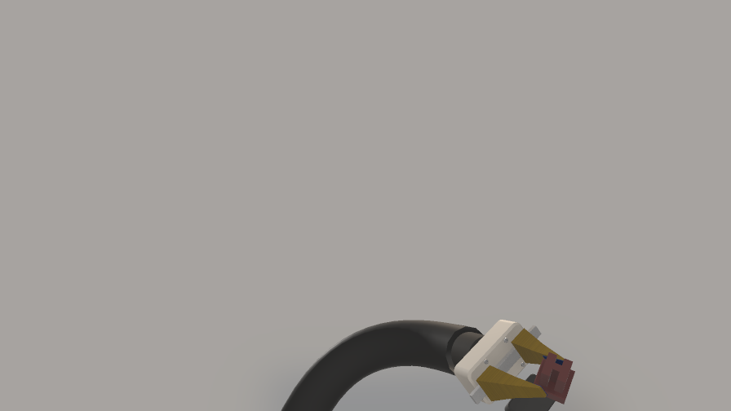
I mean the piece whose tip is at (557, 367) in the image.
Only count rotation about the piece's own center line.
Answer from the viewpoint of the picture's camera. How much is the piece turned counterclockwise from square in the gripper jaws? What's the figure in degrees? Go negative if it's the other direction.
+17.8
